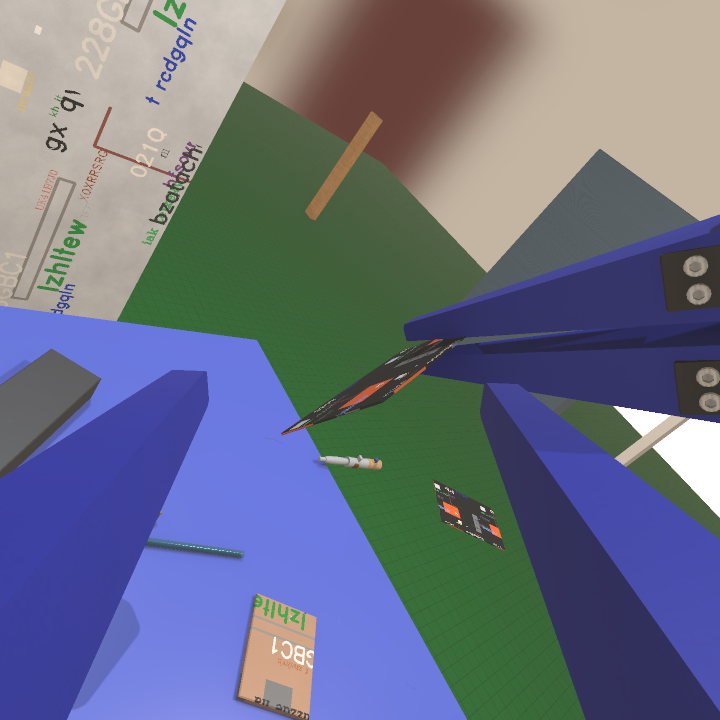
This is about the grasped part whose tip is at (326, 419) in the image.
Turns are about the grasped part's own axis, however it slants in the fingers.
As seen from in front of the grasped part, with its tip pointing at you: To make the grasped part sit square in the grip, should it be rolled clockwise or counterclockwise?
clockwise

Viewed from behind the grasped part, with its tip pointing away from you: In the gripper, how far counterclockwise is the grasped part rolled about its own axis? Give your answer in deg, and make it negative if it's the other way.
-14

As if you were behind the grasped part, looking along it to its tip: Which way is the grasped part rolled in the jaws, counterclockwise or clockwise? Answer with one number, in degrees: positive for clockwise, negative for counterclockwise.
+14

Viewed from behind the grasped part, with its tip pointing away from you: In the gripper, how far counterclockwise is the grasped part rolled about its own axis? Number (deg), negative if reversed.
-14
